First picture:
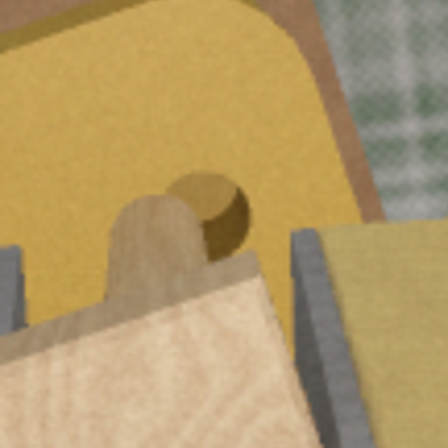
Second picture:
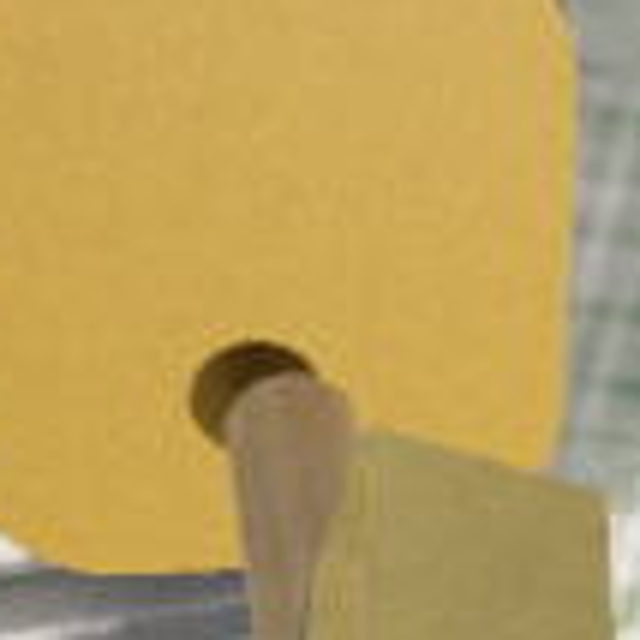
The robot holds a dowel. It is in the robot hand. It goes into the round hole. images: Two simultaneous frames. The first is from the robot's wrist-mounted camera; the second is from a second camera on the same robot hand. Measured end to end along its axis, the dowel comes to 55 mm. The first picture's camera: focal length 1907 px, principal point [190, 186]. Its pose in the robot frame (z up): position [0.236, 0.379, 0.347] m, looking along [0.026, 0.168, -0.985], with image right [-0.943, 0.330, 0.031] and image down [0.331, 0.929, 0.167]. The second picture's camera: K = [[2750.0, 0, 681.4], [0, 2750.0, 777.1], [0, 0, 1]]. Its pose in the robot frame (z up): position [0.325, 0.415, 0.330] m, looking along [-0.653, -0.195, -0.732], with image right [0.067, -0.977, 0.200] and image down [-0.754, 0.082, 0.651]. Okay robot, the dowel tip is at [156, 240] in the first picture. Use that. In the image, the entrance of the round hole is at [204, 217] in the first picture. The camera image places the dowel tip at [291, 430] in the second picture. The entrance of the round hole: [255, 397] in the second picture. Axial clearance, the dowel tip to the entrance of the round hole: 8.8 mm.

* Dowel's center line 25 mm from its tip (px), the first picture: [158, 320]
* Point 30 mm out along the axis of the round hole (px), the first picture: [222, 305]
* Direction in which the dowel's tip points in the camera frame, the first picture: [-0.02, -0.17, 0.99]
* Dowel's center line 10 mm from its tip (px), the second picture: [311, 541]
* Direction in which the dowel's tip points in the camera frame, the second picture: [-0.20, -0.64, 0.74]
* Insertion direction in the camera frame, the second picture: [-0.20, -0.65, 0.73]
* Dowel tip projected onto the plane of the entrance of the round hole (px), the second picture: [276, 340]
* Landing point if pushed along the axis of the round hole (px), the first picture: [155, 218]
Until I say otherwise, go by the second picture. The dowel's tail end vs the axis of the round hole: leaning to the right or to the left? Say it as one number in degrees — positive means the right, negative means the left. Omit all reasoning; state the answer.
0
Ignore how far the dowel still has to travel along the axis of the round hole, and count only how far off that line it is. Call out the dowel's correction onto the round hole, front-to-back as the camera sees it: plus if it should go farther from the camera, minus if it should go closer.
+3.5 mm
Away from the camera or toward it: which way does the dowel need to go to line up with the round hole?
away
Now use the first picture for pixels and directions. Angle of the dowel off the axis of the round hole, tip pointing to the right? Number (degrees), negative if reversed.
0
